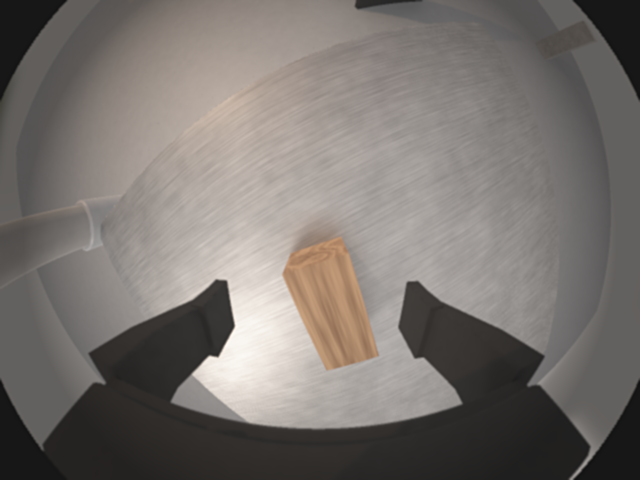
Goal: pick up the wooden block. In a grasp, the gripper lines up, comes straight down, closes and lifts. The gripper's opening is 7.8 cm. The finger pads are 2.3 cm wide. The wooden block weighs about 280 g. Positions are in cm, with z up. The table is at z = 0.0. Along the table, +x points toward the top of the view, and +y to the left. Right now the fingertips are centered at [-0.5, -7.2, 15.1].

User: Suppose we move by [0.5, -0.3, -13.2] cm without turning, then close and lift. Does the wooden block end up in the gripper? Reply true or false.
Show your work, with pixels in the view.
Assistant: Open fingertips: [282, 234] and [358, 234]
Their height above the table: 1.9 cm
Way in: clear.
The fingers overlap it by 4.4 cm from their tips.
They meet a corner or a slope.
That's too steep for friction to hold.
Answer: false
